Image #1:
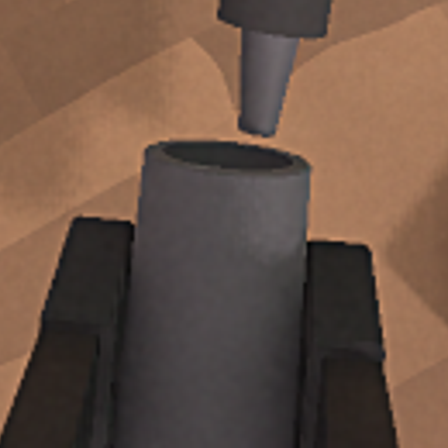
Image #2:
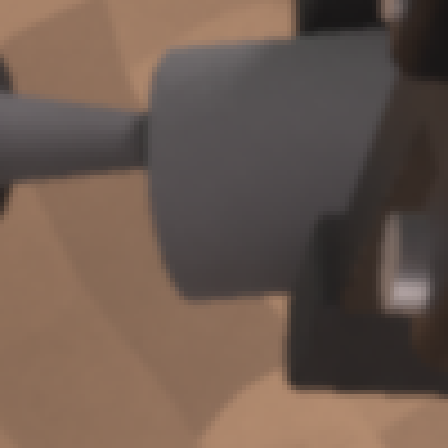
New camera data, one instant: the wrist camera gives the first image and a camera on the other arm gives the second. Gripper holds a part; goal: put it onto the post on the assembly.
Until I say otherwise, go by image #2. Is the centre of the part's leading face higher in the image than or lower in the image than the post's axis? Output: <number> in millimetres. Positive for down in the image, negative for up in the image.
2.4
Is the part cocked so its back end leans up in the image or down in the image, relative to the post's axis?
up
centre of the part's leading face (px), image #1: [227, 155]
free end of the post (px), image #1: [256, 131]
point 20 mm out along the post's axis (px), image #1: [228, 337]
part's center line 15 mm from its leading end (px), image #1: [213, 316]
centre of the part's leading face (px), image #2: [181, 175]
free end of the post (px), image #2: [146, 140]
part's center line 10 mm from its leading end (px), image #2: [318, 163]
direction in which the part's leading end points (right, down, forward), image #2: [-1.00, 0.09, 0.05]
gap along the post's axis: 2.8 mm
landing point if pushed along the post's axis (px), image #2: [141, 174]
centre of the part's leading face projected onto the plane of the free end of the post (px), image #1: [231, 127]
